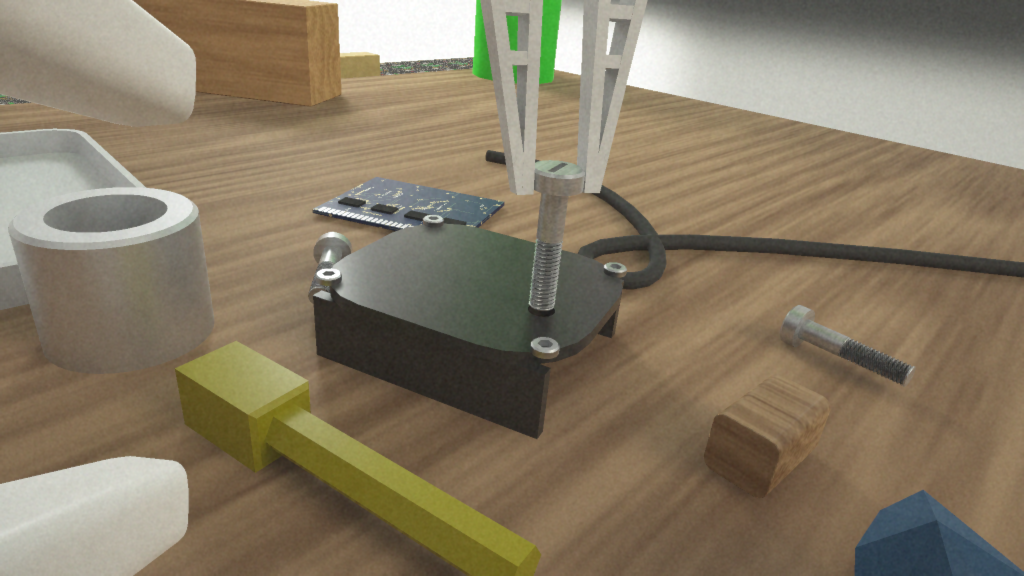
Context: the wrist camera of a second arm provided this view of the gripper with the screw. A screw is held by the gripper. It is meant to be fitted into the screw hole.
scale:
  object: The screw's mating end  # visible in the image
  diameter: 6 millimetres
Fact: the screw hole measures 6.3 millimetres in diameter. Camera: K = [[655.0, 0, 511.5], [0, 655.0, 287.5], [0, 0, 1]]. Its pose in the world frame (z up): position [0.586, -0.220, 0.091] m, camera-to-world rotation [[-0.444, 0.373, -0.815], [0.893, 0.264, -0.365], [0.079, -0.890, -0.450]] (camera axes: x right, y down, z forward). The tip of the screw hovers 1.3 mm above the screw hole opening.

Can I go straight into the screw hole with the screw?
Yes. It's lined up and straight, so slide it straight in.

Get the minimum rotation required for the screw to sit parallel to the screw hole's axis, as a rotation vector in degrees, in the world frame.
[0, 0, 0]

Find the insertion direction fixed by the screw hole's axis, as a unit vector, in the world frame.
[0.00, 0.00, -1.00]

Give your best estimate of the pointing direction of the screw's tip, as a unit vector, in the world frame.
[0.00, -0.01, -1.00]
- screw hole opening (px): (541, 309)
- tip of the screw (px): (541, 305)
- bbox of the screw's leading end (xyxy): [528, 299, 554, 311]
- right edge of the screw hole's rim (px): (555, 311)
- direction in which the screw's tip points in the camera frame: [-0.08, 0.89, 0.45]
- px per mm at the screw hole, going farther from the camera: 2.1
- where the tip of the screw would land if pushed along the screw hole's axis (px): (541, 310)
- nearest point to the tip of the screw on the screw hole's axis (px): (542, 305)
